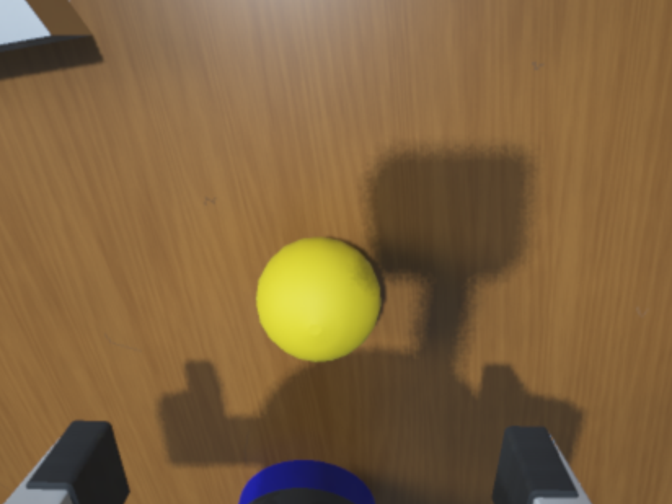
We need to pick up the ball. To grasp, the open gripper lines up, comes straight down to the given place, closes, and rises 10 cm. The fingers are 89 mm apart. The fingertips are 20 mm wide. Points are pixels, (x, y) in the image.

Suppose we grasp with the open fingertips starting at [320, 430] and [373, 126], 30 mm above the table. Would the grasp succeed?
No
